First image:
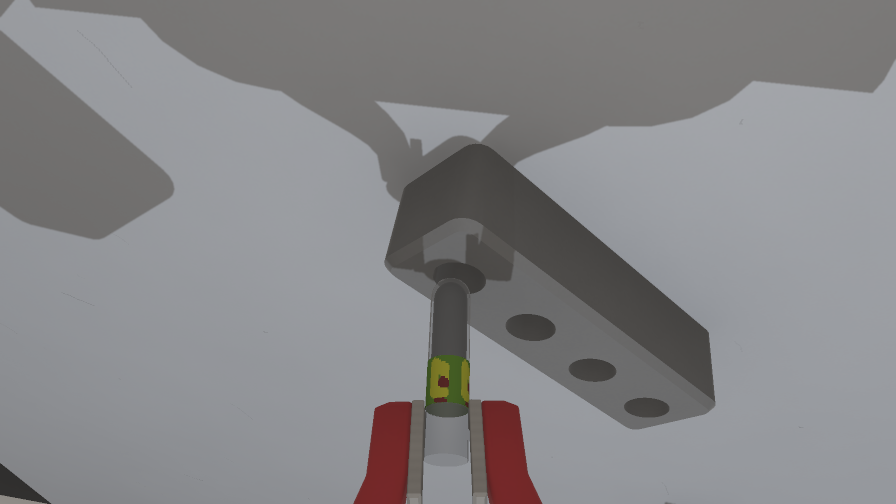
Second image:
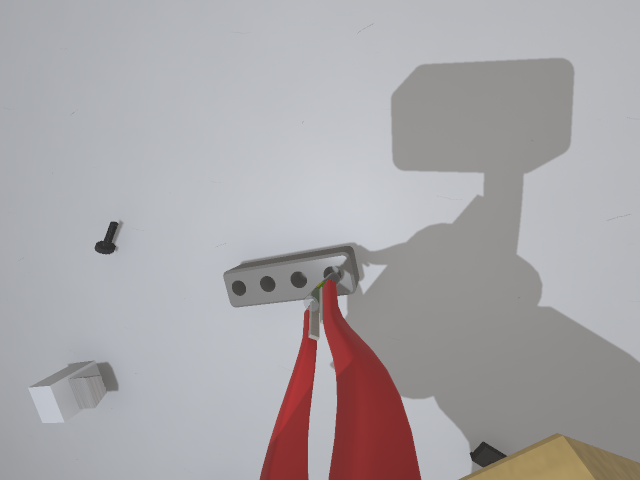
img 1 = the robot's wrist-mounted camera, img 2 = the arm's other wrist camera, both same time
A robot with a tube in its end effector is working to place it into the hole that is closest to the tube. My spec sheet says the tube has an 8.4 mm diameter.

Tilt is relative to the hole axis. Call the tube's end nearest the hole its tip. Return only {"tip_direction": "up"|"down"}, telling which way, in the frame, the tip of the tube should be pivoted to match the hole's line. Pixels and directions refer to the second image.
{"tip_direction": "down"}
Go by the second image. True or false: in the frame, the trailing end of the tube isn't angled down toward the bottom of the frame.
False
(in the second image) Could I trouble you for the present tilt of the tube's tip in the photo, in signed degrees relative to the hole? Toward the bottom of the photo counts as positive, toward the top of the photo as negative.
-3°
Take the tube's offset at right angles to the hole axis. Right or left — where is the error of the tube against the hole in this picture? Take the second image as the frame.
Right
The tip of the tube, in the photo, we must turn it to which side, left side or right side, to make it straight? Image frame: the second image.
left
